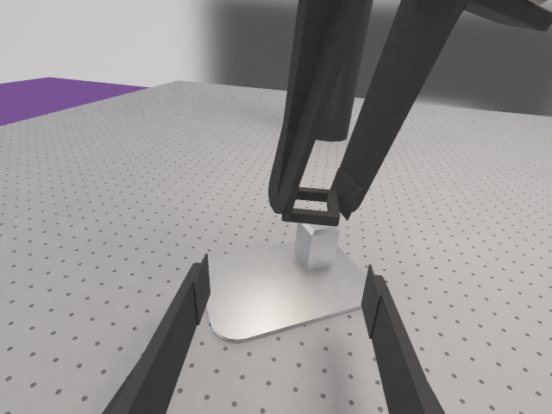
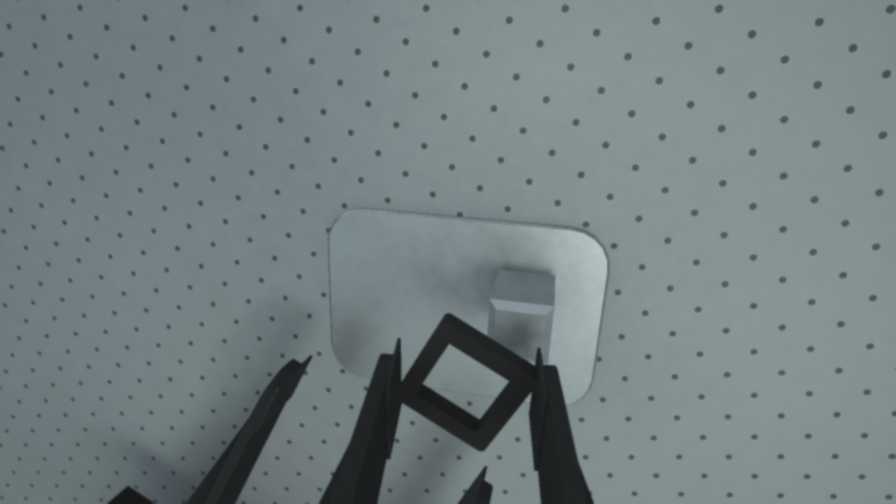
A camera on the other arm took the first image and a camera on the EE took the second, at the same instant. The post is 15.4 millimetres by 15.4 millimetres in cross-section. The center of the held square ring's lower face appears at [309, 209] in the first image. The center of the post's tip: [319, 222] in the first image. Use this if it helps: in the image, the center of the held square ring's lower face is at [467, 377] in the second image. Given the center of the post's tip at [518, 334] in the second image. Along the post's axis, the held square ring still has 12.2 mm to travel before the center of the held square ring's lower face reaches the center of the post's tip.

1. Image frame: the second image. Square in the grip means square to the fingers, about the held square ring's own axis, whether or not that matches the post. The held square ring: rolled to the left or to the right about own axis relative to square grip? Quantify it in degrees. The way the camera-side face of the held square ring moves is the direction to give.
Right, 27 degrees
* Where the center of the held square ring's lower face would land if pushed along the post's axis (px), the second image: [475, 351]
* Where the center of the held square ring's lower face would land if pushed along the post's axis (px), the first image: [306, 232]
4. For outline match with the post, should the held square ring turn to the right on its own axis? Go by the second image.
No
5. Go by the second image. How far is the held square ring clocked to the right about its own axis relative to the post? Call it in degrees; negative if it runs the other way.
27
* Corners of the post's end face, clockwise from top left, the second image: [495, 309], [545, 315], [540, 359], [492, 353]
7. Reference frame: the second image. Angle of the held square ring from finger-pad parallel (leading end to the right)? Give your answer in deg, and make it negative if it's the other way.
9
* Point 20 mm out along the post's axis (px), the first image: [324, 186]
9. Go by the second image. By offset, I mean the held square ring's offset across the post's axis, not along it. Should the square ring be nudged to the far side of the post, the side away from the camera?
No
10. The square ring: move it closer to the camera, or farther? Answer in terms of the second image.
Closer
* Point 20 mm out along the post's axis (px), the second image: [511, 378]
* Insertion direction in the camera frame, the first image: [-0.06, 0.88, 0.48]
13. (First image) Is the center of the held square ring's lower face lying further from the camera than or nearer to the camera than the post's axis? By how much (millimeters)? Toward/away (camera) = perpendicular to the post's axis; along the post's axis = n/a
Nearer, 10.7 mm
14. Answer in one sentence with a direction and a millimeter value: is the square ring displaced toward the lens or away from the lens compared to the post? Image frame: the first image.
It is displaced 10.7 mm toward the lens.
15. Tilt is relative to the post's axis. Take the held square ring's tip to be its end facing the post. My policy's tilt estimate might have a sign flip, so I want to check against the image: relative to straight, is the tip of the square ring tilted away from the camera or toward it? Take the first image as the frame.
The tip is tilted away from the camera.
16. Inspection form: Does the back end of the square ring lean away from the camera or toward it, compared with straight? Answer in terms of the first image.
The back end leans 3° toward the camera.
